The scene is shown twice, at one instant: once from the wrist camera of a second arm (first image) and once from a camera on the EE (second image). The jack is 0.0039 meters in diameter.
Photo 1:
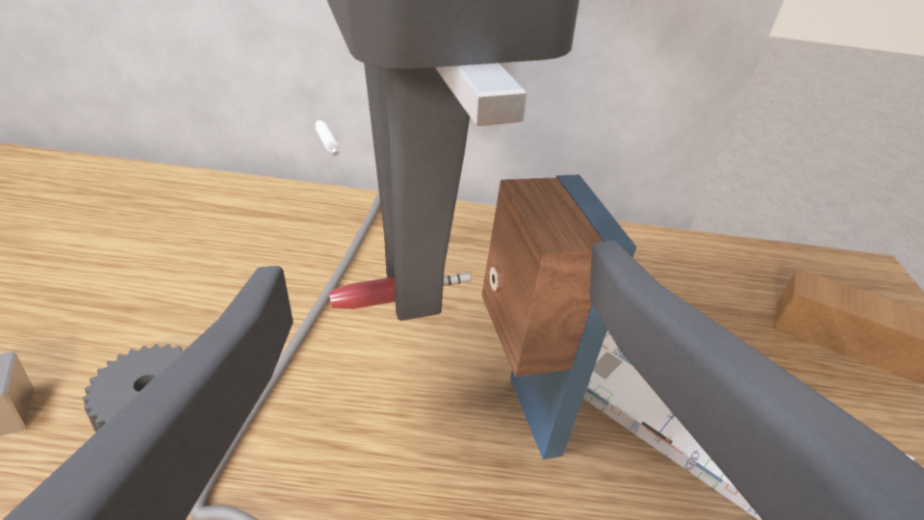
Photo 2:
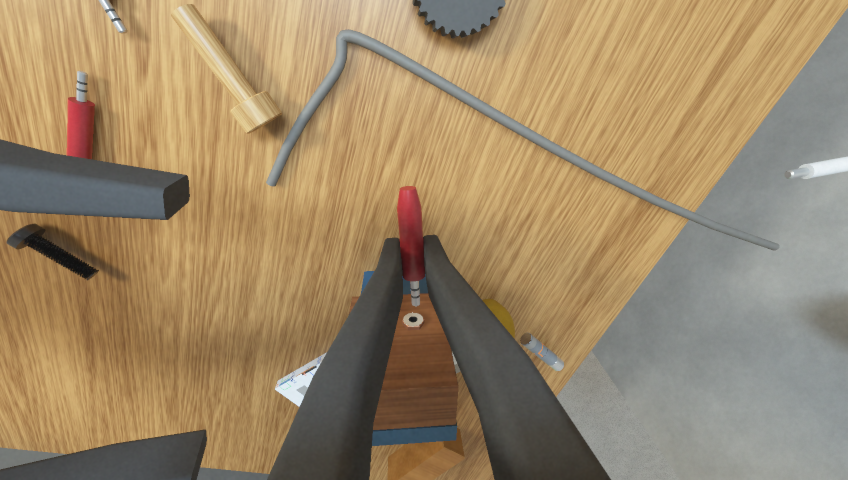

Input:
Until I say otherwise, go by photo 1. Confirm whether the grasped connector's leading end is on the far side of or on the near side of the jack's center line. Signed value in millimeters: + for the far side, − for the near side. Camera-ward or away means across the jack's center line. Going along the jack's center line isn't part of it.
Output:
0
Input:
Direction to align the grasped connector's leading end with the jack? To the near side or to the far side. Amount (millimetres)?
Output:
0 mm
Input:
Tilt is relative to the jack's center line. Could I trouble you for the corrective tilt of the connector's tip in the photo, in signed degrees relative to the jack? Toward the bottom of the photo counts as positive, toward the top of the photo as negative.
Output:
+4°
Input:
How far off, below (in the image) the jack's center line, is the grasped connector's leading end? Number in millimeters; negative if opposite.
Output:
-1
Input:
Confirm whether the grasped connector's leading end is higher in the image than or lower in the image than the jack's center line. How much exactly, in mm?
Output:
1 mm higher
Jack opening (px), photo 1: (493, 278)
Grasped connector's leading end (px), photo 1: (470, 277)
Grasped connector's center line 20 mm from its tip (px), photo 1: (416, 285)
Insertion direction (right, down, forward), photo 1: [0.96, -0.07, 0.26]
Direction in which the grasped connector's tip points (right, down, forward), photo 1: [0.95, -0.15, 0.26]
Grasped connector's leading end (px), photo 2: (416, 304)
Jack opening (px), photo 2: (413, 319)
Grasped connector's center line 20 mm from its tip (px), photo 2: (413, 262)
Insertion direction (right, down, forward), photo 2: [0.00, 0.89, 0.46]
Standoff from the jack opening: 9 mm
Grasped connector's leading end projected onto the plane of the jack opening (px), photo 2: (416, 320)
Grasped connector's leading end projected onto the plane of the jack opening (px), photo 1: (492, 275)
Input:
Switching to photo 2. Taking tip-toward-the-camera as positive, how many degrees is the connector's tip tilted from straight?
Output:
3 degrees
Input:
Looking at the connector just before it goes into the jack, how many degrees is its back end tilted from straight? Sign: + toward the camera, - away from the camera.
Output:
-3°
